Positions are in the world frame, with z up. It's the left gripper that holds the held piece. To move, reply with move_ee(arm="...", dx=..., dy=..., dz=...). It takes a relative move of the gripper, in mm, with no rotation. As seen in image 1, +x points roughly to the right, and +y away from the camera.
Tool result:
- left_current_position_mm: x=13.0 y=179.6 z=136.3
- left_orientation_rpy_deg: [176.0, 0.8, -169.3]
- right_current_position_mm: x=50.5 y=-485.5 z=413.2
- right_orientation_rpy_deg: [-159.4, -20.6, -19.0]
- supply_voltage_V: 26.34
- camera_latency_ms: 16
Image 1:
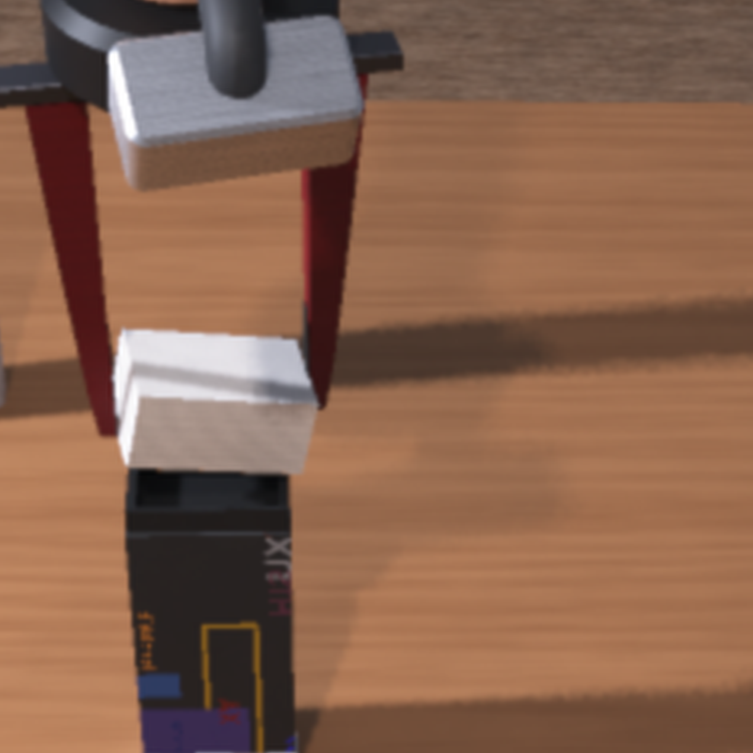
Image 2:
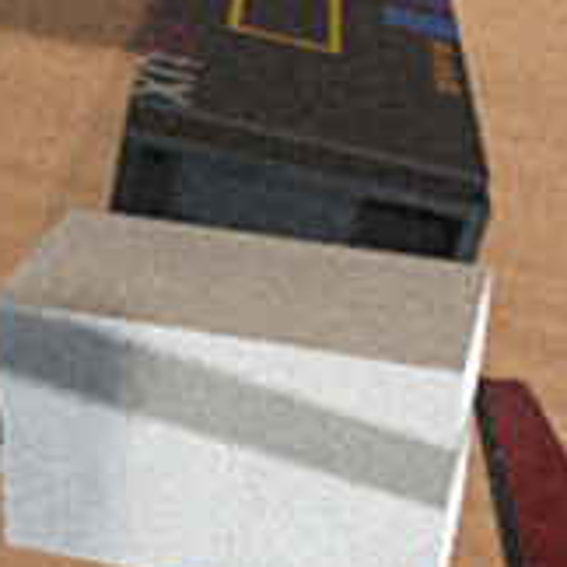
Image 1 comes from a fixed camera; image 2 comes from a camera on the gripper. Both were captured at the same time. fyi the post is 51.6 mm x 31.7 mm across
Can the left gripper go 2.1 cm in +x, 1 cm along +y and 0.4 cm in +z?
move_ee(arm="left", dx=21.0, dy=10.0, dz=4.0)

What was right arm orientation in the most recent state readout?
[-159.4, -20.6, -19.0]
